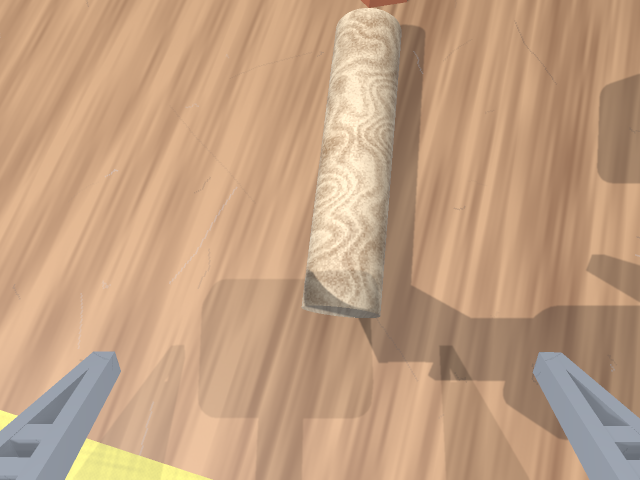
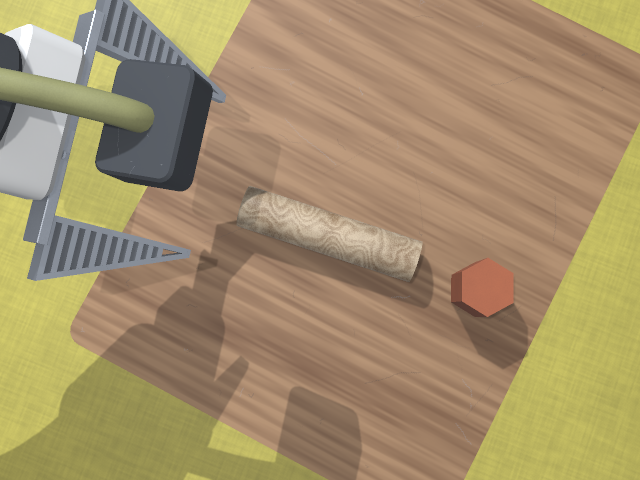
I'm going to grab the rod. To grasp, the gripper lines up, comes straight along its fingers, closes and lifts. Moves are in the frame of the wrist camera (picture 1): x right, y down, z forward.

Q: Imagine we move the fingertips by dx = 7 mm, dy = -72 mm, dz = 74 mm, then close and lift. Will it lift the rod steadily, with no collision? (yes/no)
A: no
